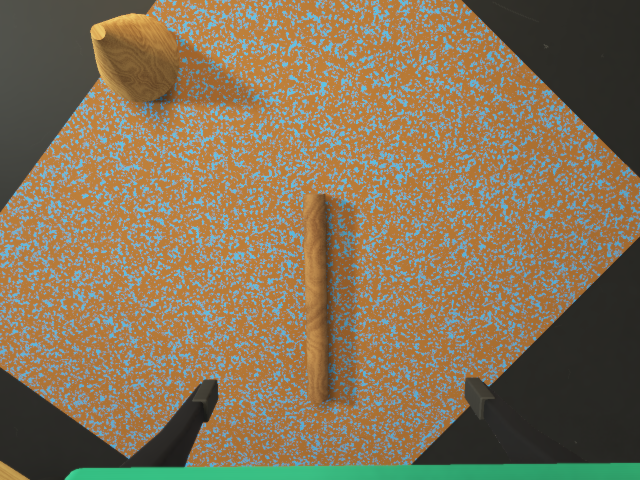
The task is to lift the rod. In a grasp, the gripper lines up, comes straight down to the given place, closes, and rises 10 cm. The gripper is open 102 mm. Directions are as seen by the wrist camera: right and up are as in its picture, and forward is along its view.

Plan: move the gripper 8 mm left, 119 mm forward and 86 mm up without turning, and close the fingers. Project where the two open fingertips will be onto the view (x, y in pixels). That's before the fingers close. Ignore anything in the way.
(251, 206) and (391, 205)

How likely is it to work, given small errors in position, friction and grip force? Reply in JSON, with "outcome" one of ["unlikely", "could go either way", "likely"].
{"outcome": "likely"}

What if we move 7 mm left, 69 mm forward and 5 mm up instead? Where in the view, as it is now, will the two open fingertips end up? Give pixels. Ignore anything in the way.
(237, 335) and (408, 333)

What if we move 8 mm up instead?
(218, 369) and (464, 367)

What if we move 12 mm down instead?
(218, 419) and (464, 417)

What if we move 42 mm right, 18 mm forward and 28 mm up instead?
(319, 312) and (539, 310)
